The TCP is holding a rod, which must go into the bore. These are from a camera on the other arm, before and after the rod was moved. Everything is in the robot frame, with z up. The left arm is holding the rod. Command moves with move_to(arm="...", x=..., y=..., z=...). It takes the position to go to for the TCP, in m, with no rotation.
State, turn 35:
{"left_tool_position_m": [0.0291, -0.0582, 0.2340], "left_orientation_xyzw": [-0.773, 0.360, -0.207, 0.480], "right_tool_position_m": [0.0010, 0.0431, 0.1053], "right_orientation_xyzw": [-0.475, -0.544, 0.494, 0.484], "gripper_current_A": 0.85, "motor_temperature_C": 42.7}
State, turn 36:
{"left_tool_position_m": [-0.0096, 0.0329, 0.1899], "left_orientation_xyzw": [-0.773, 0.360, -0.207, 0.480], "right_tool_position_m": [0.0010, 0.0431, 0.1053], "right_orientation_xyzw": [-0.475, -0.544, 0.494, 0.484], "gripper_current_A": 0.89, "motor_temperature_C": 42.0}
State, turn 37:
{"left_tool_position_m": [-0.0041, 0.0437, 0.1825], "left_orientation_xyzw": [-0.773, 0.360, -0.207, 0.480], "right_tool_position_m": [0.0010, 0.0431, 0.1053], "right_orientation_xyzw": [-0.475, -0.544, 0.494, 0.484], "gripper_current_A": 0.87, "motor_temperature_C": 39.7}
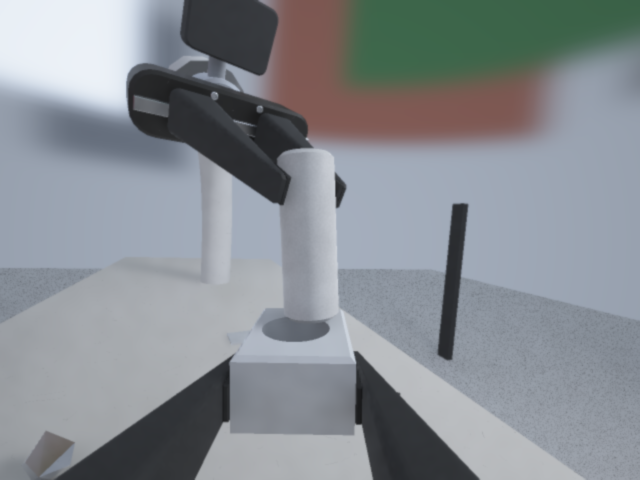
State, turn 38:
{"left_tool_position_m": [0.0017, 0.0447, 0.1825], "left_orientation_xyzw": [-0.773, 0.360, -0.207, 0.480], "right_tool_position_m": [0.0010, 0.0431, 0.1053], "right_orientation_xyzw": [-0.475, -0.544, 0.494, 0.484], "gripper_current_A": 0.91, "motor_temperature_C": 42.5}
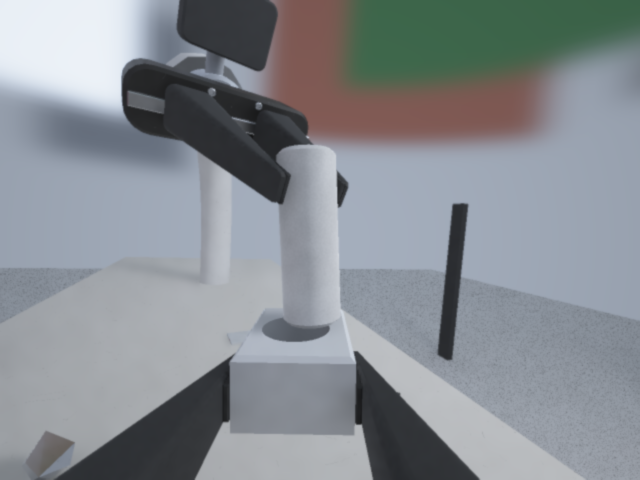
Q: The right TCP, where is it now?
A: [0.0010, 0.0431, 0.1053]
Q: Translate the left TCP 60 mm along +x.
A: move_to(arm="left", x=0.0617, y=0.0447, z=0.1825)
